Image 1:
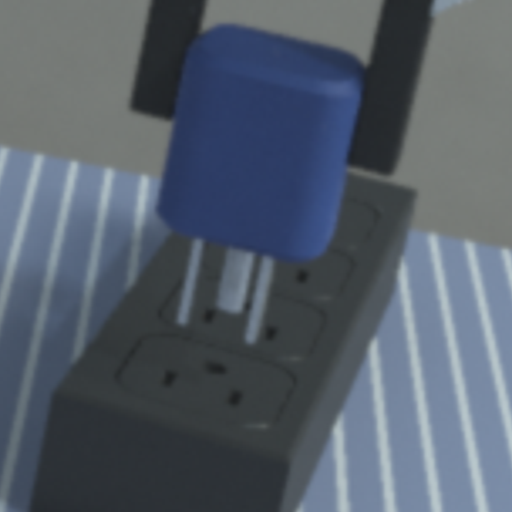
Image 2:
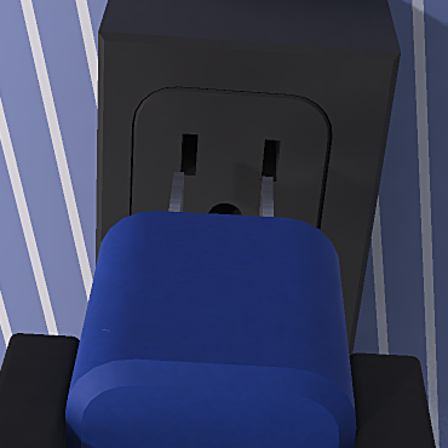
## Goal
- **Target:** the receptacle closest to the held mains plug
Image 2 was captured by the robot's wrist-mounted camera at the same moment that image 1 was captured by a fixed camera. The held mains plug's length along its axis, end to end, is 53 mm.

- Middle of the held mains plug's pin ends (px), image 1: (223, 319)
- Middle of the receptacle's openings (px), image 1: (206, 378)
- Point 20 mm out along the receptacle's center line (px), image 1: (227, 281)
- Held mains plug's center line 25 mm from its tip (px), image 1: (249, 196)
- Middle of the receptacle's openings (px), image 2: (227, 186)
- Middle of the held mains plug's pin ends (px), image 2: (220, 222)
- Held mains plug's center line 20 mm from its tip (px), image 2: (216, 299)
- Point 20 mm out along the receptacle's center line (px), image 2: (224, 255)
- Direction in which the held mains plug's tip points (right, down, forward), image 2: [0.05, -0.53, 0.85]
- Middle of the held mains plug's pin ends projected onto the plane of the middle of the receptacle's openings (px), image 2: (222, 179)
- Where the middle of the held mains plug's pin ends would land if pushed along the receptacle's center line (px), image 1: (209, 381)
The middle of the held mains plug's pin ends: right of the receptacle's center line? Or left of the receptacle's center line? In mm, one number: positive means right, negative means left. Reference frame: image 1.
1
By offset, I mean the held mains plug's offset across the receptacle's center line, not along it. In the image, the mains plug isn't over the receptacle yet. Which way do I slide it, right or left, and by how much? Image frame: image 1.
Left, 1 mm
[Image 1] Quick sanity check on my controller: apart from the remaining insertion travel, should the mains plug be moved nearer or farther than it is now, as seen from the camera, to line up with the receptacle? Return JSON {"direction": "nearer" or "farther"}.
{"direction": "farther"}
